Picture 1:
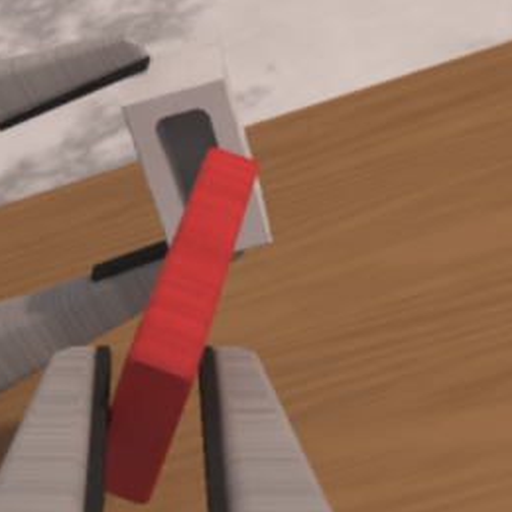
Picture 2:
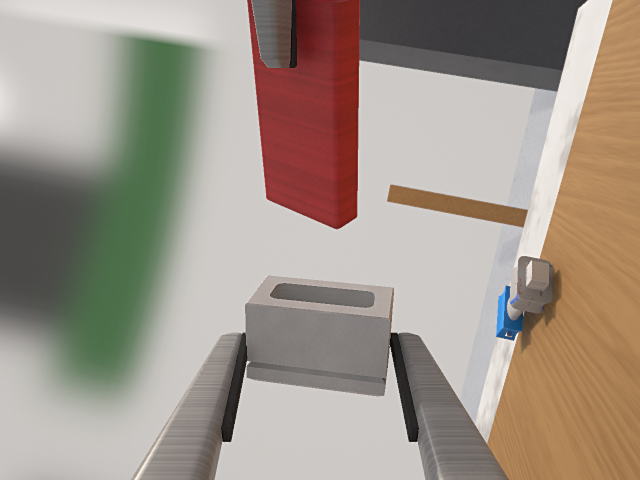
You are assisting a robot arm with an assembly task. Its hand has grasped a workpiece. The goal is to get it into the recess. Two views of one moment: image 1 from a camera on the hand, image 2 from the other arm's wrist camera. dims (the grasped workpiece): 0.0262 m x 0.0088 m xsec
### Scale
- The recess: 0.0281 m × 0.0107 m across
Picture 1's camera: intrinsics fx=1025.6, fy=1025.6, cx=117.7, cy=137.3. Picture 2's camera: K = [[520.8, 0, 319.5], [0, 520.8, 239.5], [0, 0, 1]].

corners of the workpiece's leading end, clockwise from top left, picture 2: [267, 199], [286, 189], [356, 218], [337, 230]
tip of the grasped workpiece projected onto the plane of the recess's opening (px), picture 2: [308, 289]
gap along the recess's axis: 23.2 mm
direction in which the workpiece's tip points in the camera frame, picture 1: [0.27, -0.48, 0.83]
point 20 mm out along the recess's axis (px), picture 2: [325, 224]
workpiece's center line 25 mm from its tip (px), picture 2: [306, 117]
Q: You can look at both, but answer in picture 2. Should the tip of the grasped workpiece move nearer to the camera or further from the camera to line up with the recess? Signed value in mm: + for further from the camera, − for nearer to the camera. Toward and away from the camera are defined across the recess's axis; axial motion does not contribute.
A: -3.6
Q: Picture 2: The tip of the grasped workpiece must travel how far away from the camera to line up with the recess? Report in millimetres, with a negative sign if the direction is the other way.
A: -3.6
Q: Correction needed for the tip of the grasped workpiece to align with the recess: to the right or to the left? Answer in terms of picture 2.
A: right
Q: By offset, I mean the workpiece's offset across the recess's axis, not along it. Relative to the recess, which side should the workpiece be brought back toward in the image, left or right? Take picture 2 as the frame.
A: Right
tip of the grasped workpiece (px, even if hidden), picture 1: [214, 213]
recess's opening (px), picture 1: [198, 176]
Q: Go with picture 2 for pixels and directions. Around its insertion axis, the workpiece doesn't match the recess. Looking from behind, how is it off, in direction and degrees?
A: Clockwise by 31°
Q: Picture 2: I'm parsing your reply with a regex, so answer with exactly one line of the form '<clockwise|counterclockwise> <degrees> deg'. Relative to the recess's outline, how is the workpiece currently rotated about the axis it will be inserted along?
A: clockwise 31 deg
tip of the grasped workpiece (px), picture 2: [310, 208]
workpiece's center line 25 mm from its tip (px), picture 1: [182, 304]
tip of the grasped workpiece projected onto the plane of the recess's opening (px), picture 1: [206, 152]
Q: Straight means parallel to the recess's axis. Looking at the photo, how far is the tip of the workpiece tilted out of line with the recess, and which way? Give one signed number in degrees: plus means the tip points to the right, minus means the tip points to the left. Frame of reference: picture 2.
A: 3°
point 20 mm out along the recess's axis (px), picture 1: [204, 229]
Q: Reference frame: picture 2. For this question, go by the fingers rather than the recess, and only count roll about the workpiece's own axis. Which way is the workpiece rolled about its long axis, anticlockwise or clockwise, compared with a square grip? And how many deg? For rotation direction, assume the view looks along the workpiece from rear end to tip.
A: 14 degrees clockwise
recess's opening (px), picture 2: [323, 294]
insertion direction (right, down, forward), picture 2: [-0.02, 0.95, 0.32]
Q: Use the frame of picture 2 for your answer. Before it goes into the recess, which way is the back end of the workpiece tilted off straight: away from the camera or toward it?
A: The back end is tilted 15° toward the camera.
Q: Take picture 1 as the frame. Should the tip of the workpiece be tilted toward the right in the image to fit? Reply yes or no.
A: no
